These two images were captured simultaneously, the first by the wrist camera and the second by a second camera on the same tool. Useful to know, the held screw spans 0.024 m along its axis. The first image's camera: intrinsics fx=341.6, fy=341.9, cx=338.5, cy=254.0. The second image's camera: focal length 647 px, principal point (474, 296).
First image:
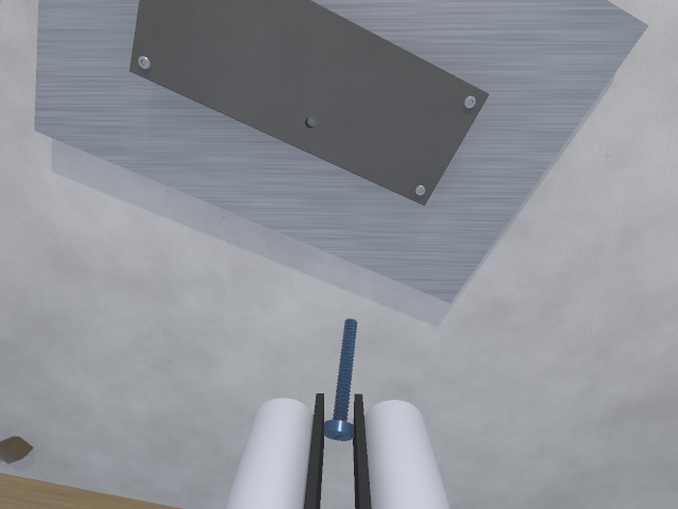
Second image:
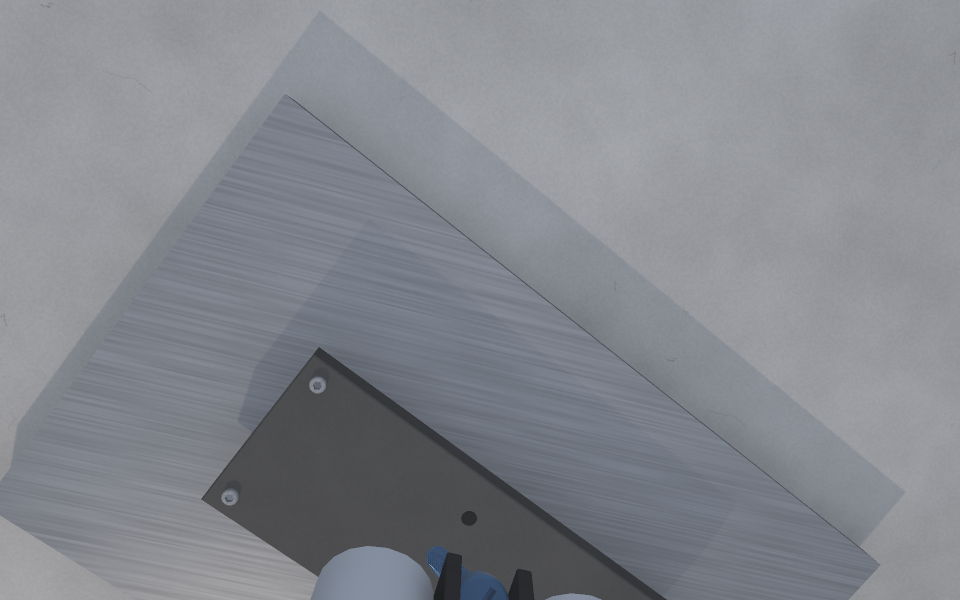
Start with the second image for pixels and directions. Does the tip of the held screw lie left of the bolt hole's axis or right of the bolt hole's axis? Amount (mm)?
Left, 6.0 mm
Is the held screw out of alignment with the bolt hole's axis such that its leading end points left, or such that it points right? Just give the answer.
Left
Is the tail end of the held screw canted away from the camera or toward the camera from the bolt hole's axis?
Toward
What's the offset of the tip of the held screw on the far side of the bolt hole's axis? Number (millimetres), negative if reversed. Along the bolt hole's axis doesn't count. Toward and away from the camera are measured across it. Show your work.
Leading end at (437, 557), bolt hole at (469, 518)
Gap along the axis ≈ 81.6 mm
Pushed straight in, it lands at (436, 376)
Its miss has a component of 143.6 px toward the camera
Scale that way ≈ 3.63 px/mm
Offset = 143.6 / 3.63 = 39.6 mm
So: -39.6
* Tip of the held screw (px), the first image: (351, 321)
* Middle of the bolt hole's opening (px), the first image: (310, 122)
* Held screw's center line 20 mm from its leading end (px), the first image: (340, 412)
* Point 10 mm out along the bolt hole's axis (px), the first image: (307, 125)
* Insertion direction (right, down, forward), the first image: [0.04, -0.44, 0.90]
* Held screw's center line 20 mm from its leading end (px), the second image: (471, 595)
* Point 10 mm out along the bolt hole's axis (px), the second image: (471, 538)
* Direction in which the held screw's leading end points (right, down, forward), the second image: [-0.23, 0.19, 0.95]
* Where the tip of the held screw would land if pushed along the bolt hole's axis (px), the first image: (353, 208)
